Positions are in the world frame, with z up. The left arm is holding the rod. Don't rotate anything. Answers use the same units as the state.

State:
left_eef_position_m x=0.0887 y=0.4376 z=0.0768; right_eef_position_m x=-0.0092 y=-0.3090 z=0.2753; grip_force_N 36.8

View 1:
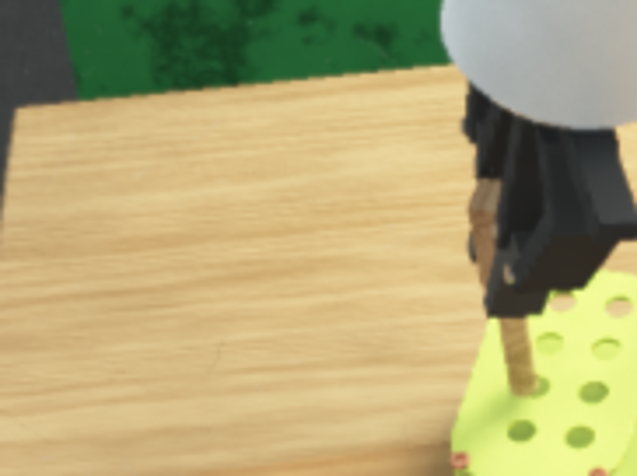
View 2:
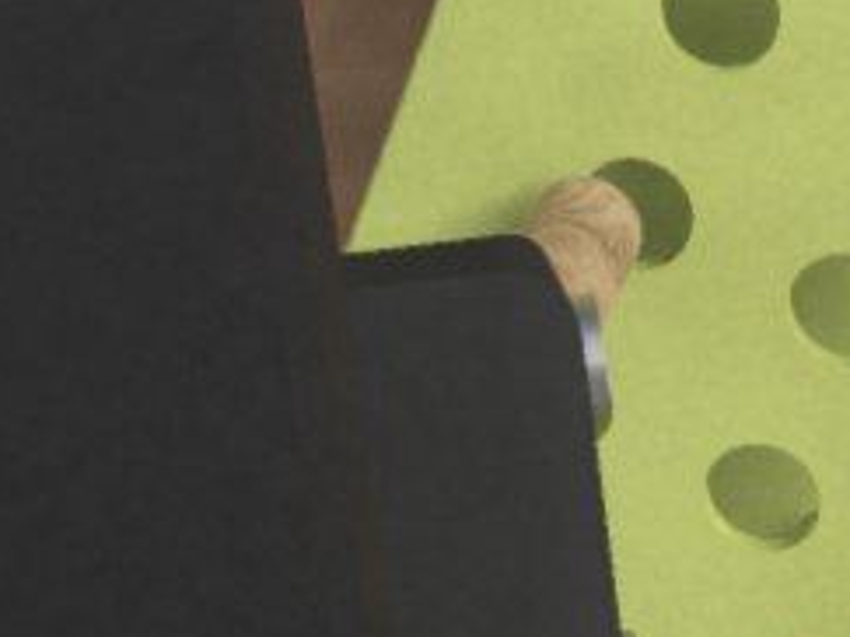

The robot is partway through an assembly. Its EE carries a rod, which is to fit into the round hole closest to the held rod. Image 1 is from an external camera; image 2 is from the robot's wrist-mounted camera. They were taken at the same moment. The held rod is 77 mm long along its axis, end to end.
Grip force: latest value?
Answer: 36.8 N
